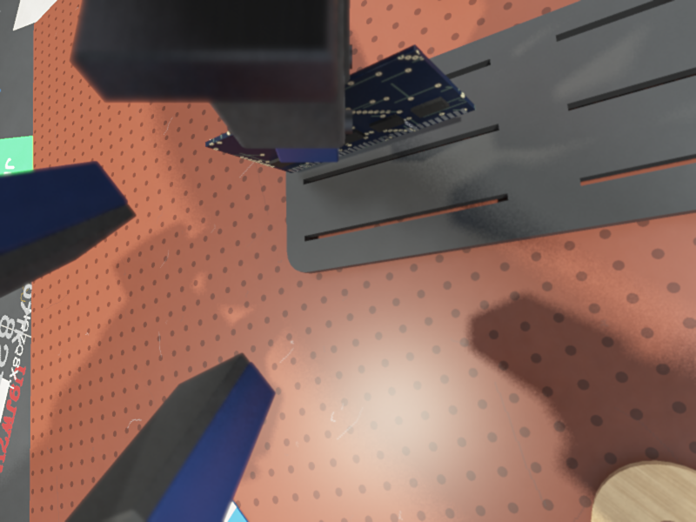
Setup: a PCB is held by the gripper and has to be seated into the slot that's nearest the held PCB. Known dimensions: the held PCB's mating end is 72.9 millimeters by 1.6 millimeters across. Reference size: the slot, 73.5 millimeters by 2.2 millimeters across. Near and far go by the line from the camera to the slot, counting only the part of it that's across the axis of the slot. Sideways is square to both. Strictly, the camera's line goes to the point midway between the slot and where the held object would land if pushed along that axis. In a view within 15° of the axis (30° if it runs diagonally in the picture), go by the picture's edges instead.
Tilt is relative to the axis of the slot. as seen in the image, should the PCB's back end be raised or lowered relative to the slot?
it should be raised.
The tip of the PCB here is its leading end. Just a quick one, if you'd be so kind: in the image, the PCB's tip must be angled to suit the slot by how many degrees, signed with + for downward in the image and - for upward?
+8°
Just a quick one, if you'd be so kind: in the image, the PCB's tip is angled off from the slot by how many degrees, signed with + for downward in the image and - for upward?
-8°
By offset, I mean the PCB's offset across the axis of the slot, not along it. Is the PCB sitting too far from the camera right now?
Yes
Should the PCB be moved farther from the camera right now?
No
